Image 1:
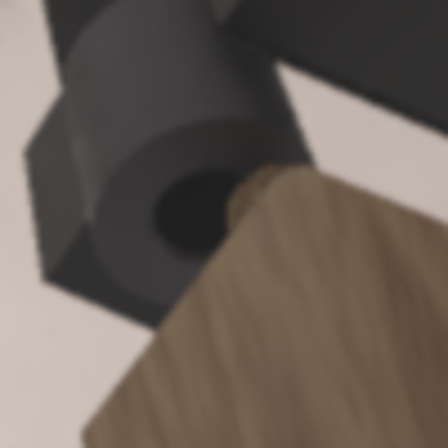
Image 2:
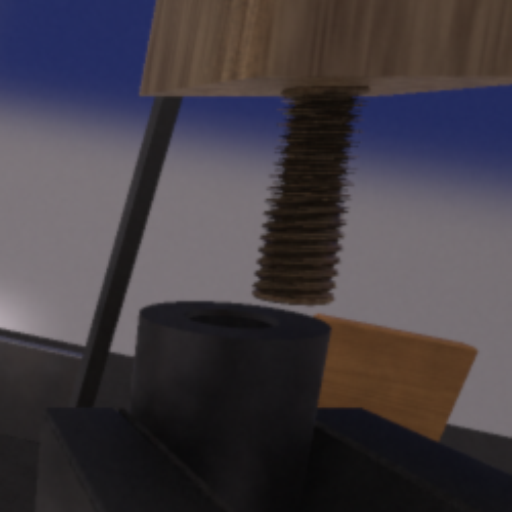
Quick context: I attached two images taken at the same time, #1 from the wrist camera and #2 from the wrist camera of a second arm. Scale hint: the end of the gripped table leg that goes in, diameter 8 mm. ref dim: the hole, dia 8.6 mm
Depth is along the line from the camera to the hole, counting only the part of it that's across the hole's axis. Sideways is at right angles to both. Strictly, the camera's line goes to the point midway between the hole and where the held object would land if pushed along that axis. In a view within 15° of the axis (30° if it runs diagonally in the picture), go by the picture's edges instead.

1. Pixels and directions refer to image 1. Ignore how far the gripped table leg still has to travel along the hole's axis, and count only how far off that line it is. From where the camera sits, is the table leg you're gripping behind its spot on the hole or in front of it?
In front
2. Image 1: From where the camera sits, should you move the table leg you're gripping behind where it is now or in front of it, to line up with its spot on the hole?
Behind
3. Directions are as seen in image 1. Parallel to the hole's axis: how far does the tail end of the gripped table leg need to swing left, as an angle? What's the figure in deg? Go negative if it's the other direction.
0
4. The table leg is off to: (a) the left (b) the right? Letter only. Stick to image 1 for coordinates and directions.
b
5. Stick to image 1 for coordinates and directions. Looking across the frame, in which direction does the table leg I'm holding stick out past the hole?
To the right.
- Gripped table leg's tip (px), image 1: (274, 204)
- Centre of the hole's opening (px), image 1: (206, 216)
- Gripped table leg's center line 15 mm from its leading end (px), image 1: (315, 319)
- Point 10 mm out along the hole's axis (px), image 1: (228, 289)
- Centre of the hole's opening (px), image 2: (230, 318)
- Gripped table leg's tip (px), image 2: (291, 298)
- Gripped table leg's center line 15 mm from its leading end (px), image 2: (314, 153)
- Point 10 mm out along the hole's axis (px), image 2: (243, 227)
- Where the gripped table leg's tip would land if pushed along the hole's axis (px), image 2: (287, 324)
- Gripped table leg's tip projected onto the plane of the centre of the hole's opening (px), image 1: (267, 184)
